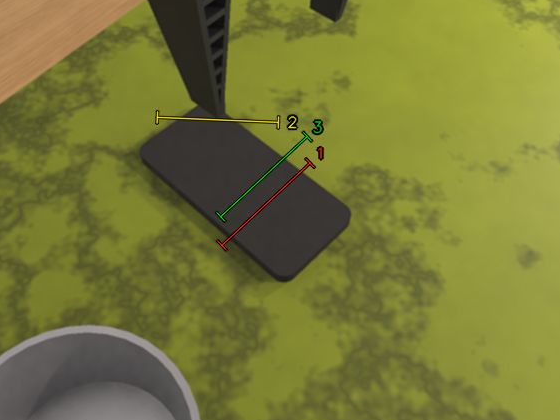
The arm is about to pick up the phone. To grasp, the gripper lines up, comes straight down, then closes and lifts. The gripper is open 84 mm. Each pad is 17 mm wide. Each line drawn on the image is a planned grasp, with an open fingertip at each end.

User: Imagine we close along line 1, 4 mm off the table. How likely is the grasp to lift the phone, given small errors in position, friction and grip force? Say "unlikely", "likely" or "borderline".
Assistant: likely
